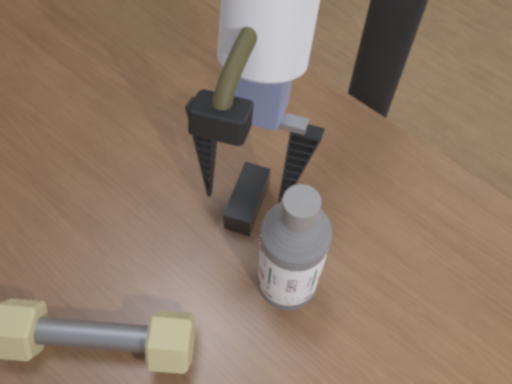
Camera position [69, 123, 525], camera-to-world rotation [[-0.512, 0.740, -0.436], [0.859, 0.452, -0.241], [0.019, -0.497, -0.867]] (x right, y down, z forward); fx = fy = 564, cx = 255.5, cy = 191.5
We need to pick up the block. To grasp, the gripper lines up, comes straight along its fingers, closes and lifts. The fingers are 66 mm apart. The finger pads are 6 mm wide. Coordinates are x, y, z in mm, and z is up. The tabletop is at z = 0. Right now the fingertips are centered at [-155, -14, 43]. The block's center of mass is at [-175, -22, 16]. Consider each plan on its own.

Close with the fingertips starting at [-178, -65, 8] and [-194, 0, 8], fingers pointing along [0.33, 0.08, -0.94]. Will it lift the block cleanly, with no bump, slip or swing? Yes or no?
Yes

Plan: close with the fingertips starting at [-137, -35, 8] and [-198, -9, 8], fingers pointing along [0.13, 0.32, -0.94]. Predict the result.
A finger hits the block on the way in.

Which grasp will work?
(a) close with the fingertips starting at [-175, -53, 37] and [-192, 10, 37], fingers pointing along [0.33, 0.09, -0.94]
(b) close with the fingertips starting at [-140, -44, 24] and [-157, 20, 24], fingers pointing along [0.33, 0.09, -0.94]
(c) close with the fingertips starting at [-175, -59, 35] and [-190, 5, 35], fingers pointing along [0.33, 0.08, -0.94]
(b)

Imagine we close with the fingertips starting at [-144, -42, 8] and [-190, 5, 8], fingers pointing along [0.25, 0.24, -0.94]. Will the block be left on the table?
No

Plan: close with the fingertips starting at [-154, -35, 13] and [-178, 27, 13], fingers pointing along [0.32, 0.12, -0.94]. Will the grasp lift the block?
Yes.

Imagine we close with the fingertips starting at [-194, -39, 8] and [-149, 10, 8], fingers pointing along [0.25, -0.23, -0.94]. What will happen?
A finger hits the block on the way in.

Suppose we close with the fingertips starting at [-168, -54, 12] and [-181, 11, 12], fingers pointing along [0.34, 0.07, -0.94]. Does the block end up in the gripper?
Yes

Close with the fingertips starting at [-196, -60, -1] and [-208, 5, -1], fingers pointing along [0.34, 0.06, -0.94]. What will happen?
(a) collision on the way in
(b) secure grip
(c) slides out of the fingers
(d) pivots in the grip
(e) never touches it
a
